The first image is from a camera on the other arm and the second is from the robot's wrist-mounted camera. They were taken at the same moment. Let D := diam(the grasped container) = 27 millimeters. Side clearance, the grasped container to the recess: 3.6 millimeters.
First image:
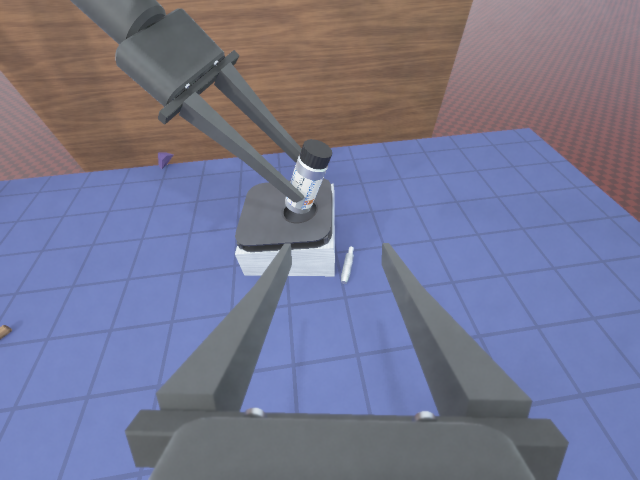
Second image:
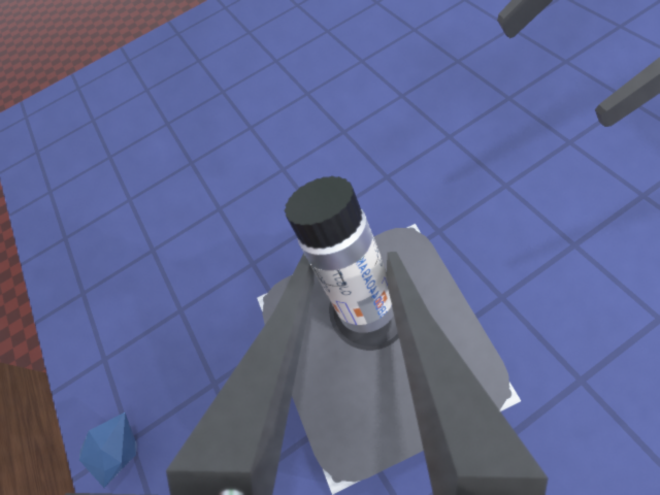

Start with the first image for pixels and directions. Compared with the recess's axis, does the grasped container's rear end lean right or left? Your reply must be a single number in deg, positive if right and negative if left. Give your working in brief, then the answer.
Leading end at [297, 205]
50 mm back along its center line: [312, 165]
If it were straight, that would be at [285, 164]
The difference has a component of 25.1 px right
At about 1.14 px/mm, that's 25.1 / 1.14 = 22.0 mm
Its rear end leans asin(22.0 / 50) = 26° that way, so its leading end points left
=> 26
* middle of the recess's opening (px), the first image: [299, 209]
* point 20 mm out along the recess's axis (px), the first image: [295, 194]
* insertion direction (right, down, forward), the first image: [0.14, 0.63, 0.77]
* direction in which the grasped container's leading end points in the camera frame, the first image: [-0.32, 0.62, 0.71]
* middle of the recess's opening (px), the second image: [368, 309]
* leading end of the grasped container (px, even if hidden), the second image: [368, 309]
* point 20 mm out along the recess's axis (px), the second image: [367, 299]
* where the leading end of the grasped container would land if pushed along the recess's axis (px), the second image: [369, 311]
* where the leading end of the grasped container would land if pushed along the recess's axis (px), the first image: [298, 209]
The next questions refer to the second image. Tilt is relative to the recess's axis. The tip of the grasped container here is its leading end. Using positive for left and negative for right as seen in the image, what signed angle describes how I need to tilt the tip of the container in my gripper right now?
13°
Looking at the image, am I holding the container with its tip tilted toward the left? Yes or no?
No
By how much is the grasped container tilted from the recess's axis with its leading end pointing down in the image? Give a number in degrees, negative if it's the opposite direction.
23
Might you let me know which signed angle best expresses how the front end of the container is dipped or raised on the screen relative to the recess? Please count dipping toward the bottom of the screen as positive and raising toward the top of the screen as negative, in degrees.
+23°
